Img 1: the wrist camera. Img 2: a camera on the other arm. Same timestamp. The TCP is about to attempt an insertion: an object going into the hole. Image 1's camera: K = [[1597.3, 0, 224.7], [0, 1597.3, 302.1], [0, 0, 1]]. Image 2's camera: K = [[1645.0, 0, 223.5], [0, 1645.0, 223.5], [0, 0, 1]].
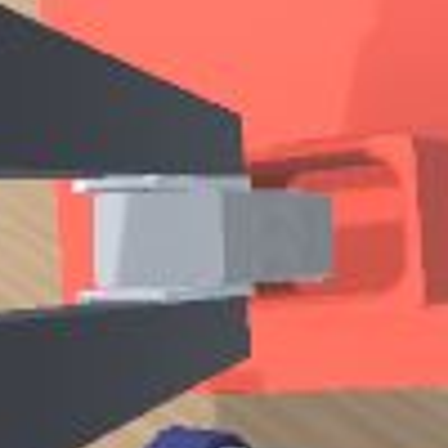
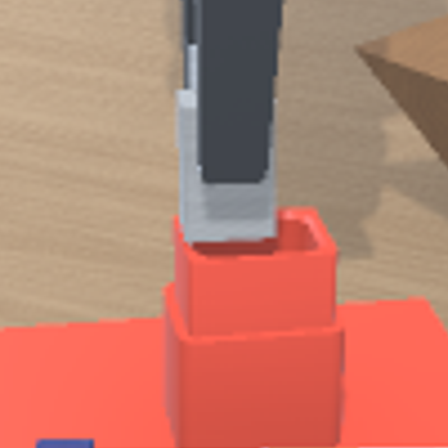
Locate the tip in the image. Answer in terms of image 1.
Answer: [272, 237]
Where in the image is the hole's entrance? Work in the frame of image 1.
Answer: [314, 230]
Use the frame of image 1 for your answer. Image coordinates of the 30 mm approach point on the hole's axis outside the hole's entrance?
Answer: [181, 234]
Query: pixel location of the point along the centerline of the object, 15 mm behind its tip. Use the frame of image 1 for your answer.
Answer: [205, 238]
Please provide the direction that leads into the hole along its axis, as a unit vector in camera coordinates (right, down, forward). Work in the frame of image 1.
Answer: [0.50, -0.05, 0.87]
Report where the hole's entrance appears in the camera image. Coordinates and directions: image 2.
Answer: [253, 233]
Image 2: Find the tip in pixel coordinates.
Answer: [227, 229]
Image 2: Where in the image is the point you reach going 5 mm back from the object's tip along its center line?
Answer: [227, 203]
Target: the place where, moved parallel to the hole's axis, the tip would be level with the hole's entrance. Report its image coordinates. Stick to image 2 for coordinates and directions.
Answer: [227, 236]
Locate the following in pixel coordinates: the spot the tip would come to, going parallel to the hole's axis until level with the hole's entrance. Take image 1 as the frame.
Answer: [278, 237]
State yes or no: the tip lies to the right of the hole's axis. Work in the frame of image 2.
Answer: No
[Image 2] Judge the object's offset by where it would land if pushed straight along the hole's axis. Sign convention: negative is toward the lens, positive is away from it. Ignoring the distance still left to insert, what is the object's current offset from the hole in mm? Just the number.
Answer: -1
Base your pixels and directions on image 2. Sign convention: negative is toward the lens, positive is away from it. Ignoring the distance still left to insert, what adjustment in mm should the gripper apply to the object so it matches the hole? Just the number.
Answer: 1
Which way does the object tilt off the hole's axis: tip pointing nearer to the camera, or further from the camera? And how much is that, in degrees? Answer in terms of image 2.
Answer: 0 degrees
